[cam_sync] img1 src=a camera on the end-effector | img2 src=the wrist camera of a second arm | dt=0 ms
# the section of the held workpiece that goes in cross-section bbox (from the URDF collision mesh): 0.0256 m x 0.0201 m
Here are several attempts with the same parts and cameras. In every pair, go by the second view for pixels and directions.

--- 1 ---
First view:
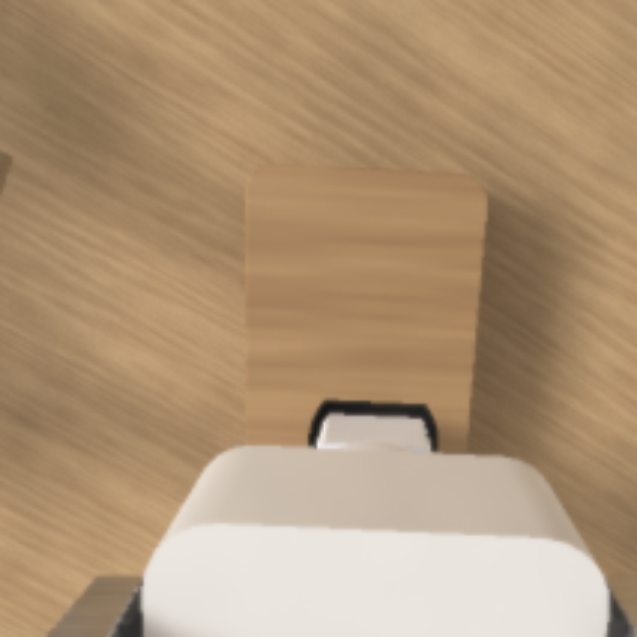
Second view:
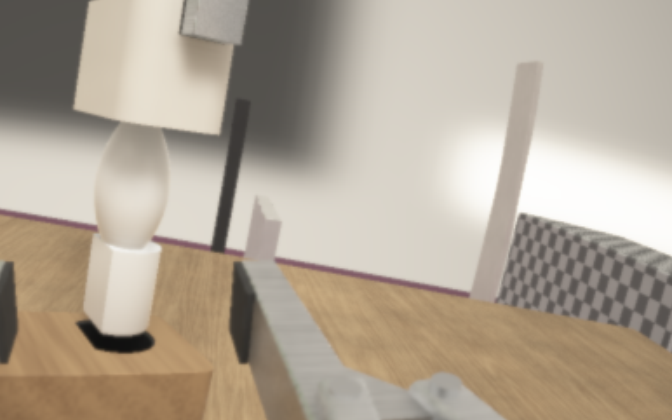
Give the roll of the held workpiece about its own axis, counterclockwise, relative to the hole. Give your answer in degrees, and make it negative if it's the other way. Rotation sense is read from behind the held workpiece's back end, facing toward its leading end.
0

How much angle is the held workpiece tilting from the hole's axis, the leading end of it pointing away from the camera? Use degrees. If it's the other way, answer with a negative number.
0

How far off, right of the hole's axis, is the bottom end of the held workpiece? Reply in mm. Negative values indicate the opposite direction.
-0.6

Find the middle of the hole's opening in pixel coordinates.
(111, 335)

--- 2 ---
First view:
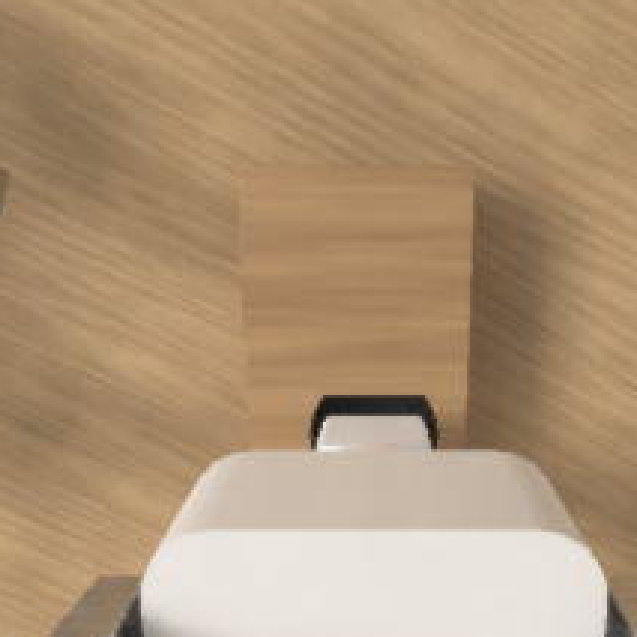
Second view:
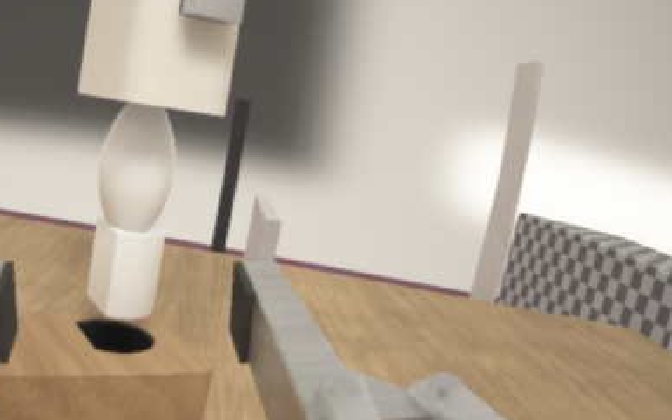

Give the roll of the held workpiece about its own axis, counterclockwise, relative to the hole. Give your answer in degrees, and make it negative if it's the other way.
0

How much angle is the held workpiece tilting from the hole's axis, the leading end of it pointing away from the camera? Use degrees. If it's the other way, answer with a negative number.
0

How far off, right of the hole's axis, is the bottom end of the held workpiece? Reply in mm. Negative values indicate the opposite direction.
0.0

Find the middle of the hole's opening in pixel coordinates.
(111, 335)

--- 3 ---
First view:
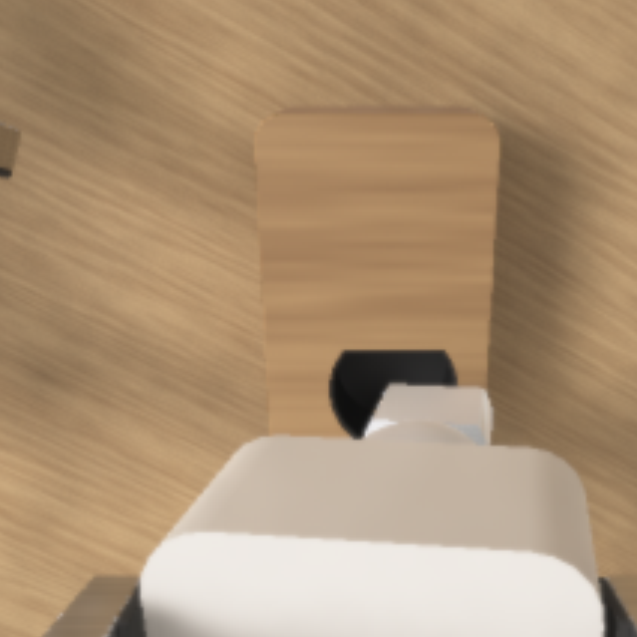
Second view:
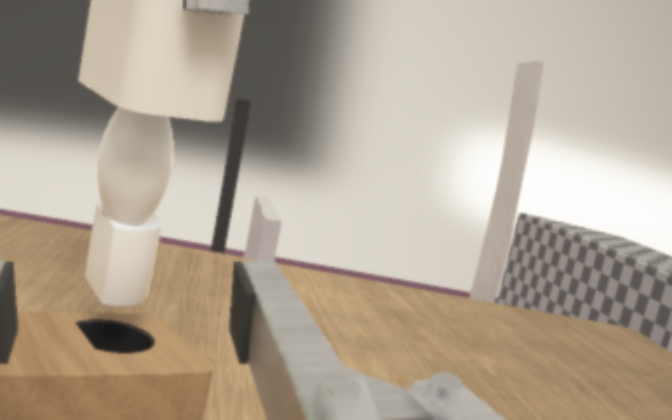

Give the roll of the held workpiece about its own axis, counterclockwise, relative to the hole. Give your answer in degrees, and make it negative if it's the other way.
0

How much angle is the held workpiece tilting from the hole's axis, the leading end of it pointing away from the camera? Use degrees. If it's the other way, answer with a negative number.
8

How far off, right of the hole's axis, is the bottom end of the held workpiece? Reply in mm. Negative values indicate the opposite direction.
-2.0

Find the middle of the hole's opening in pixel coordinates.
(111, 335)
